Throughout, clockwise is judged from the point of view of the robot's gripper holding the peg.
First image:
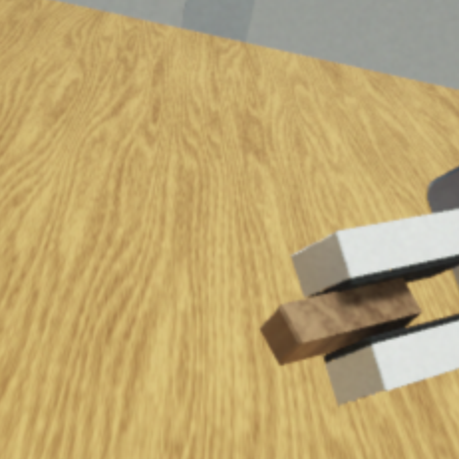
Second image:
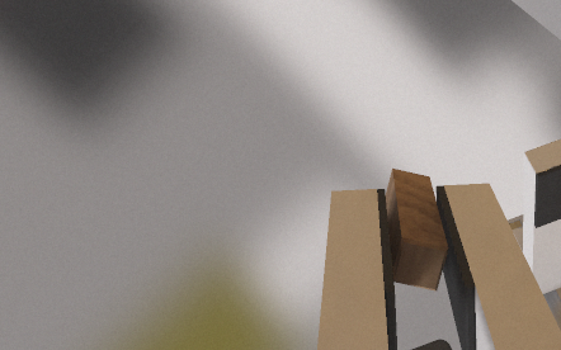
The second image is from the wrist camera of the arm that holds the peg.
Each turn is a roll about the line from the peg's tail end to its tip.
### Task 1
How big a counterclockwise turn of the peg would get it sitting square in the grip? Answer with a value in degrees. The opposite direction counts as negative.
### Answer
16
